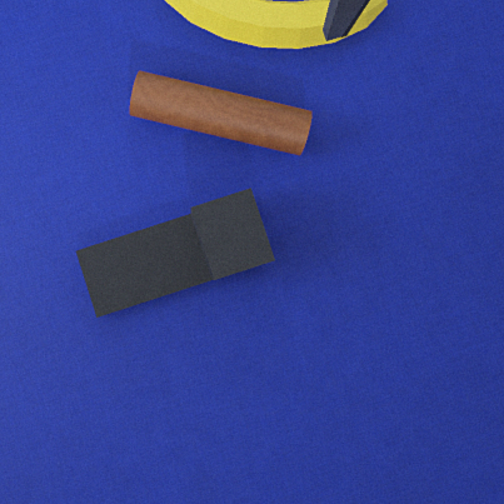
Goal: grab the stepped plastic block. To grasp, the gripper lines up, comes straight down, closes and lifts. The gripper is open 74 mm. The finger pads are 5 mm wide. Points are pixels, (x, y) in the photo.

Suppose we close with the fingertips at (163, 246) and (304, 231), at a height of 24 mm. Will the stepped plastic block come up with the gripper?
Yes
